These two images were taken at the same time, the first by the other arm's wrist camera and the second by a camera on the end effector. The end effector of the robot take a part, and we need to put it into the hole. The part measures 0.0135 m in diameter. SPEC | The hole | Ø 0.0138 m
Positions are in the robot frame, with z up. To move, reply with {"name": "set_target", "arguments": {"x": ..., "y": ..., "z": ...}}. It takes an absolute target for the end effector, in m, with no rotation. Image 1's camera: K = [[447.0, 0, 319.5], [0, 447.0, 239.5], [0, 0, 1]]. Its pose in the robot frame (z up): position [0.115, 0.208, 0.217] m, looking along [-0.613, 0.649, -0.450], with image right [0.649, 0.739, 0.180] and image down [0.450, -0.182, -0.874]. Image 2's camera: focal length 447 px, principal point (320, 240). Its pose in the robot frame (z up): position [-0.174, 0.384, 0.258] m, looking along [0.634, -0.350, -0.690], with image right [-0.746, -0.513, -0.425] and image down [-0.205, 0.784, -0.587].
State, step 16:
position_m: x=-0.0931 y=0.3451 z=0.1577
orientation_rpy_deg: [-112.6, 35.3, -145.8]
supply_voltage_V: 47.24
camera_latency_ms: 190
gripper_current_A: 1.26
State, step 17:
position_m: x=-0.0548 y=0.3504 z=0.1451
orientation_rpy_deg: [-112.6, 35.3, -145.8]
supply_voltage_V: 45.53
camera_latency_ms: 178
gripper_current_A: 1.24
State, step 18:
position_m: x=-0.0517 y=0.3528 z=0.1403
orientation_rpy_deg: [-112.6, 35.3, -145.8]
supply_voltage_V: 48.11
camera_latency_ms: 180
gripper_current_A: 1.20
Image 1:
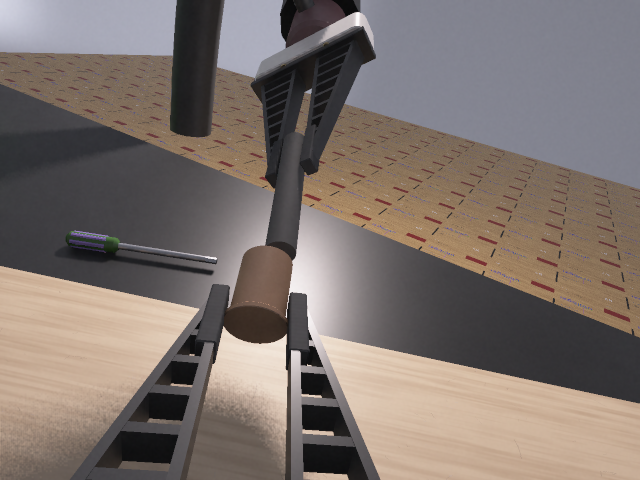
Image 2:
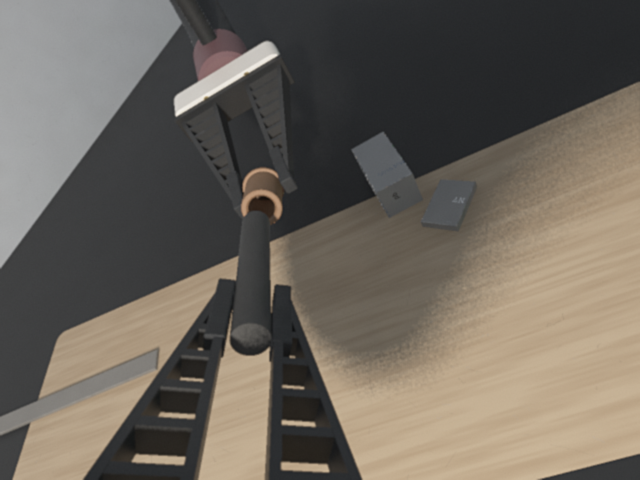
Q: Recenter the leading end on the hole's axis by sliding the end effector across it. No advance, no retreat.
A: {"name": "set_target", "arguments": {"x": -0.0540, "y": 0.3492, "z": 0.1425}}
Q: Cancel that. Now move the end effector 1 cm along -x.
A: {"name": "set_target", "arguments": {"x": -0.0617, "y": 0.3528, "z": 0.1403}}
